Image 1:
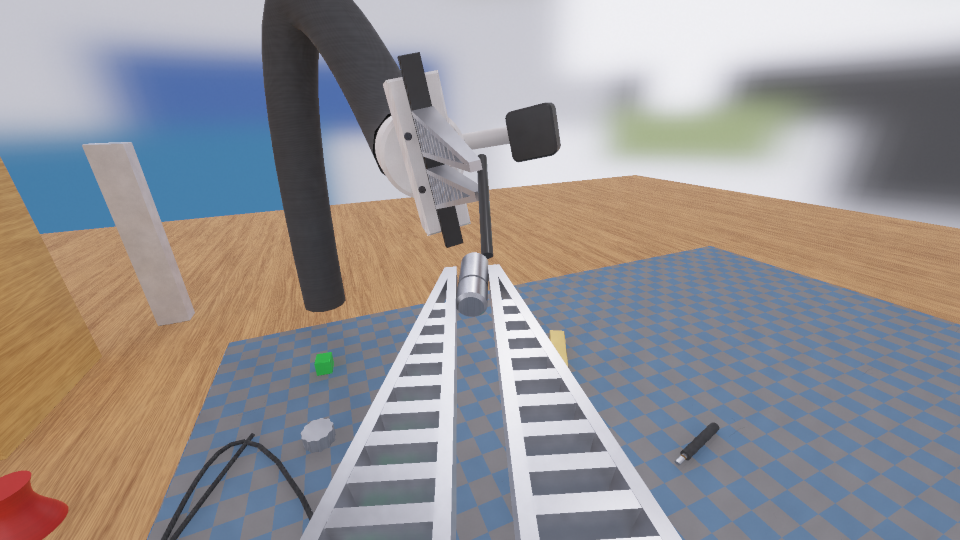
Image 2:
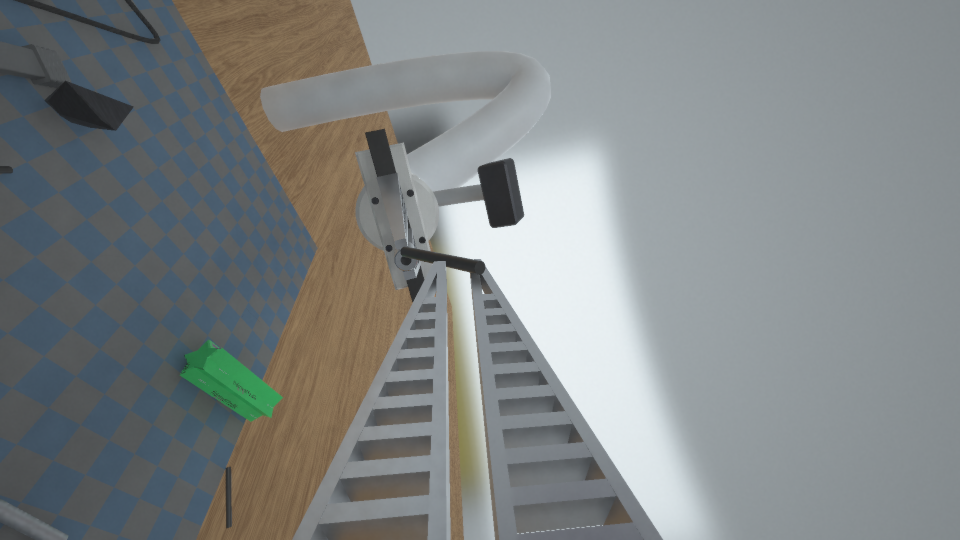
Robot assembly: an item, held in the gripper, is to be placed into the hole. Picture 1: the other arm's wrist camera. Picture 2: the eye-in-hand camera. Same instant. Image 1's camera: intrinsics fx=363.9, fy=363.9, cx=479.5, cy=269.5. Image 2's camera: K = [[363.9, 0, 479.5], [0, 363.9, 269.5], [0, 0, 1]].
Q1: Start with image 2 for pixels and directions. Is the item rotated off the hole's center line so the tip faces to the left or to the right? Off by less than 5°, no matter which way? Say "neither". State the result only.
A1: Left
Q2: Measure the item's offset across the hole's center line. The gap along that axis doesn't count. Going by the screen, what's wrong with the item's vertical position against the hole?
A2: It's high
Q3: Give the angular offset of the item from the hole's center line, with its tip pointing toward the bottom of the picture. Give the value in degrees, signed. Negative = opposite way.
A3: 2
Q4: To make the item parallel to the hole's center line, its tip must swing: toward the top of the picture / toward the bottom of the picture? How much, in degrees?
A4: Up, 2°
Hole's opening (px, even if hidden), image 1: (474, 263)
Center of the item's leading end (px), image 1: (487, 255)
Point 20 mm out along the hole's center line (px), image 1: (477, 236)
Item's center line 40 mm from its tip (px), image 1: (482, 174)
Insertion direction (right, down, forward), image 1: [-0.03, 0.57, -0.82]
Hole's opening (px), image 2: (406, 260)
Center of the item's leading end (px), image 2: (405, 251)
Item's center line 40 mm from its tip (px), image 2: (462, 263)
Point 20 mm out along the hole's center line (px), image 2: (407, 270)
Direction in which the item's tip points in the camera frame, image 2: [-0.64, -0.14, 0.76]
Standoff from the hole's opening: 4.2 mm
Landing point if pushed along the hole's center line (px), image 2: (404, 250)
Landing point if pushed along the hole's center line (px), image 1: (487, 262)
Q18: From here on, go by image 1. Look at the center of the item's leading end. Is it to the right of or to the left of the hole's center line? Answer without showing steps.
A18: Right
